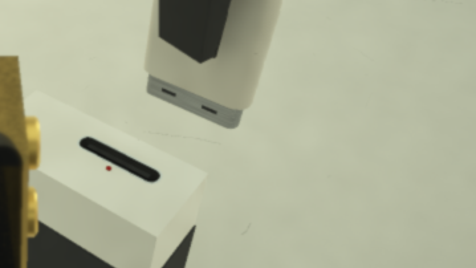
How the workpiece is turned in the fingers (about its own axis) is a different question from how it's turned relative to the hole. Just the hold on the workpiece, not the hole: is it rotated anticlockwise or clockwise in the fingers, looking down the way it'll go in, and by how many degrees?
Anticlockwise, 15°

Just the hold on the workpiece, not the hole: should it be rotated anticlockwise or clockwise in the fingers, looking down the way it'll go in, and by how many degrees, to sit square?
Clockwise, 15°

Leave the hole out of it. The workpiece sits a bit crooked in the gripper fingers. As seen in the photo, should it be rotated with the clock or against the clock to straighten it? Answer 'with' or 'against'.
with

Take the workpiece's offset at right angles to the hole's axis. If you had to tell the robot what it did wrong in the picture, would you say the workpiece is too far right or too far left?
I'd say it's too far right.

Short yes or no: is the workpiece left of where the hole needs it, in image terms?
No
